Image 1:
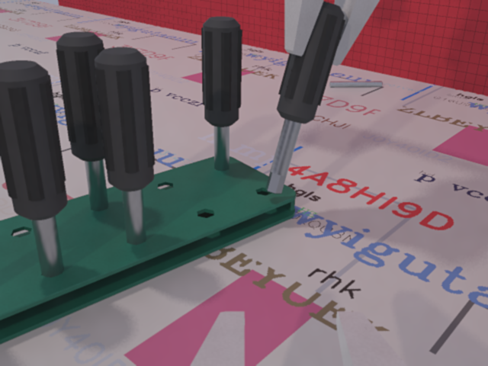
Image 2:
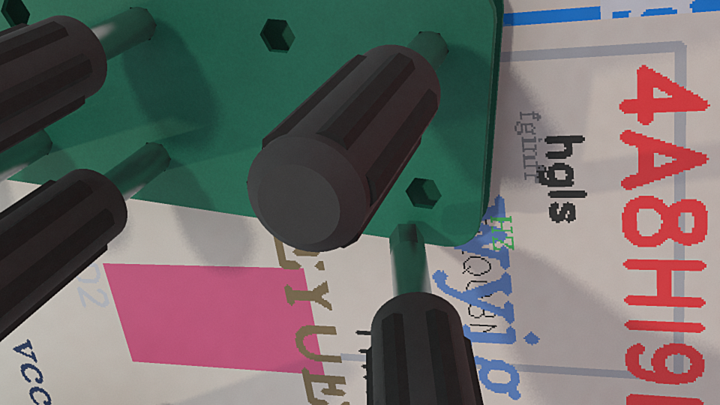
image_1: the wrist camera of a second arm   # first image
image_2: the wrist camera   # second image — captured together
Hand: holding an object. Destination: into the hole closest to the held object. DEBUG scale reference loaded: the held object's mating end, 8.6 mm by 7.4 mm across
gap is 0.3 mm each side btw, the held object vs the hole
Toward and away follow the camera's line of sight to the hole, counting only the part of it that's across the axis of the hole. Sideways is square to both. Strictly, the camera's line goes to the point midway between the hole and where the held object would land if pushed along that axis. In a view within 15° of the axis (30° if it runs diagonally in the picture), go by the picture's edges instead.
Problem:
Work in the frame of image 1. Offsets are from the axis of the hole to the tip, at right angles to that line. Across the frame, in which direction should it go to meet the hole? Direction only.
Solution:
left
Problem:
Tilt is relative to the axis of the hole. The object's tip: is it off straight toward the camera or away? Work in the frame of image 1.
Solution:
Toward, by 12°.
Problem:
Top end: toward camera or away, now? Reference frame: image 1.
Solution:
away
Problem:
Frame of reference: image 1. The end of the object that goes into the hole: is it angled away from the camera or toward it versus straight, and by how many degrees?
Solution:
Toward the camera, 12°
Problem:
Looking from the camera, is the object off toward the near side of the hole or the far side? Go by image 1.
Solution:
Near side
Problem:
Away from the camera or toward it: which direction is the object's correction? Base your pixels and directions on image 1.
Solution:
Away from the camera.
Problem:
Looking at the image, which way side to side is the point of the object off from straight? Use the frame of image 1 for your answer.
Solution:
Left
